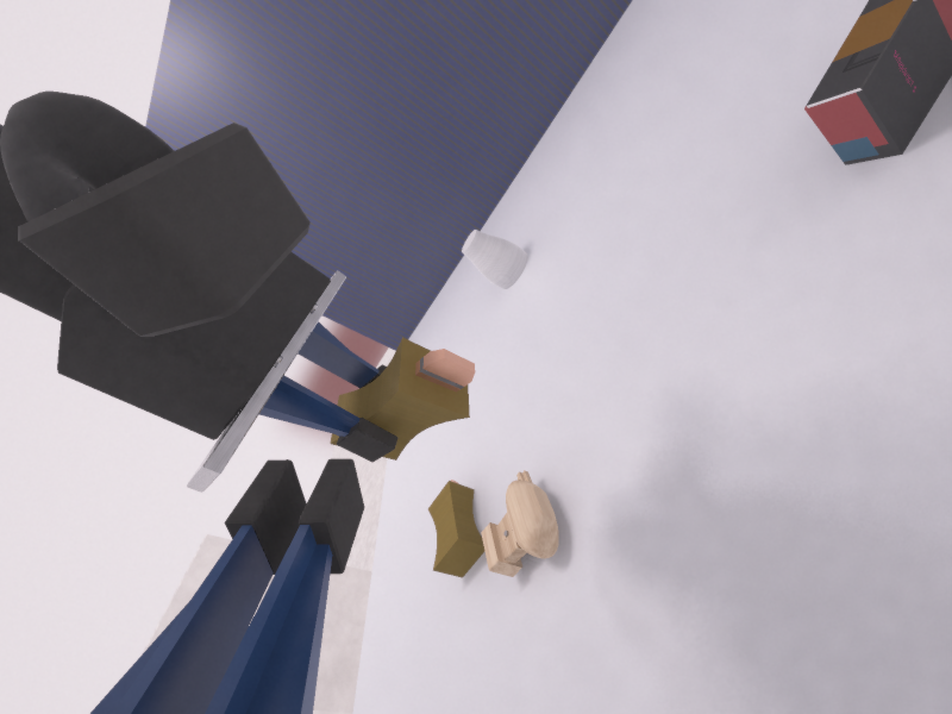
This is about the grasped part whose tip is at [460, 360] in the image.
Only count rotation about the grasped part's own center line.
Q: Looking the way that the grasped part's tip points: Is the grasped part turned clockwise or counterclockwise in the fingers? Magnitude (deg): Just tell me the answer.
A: 12.4° clockwise

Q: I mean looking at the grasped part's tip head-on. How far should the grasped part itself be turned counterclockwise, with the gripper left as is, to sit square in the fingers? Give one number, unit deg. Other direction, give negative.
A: -12.4

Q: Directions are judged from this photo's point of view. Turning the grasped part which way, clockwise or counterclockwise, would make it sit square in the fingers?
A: Clockwise
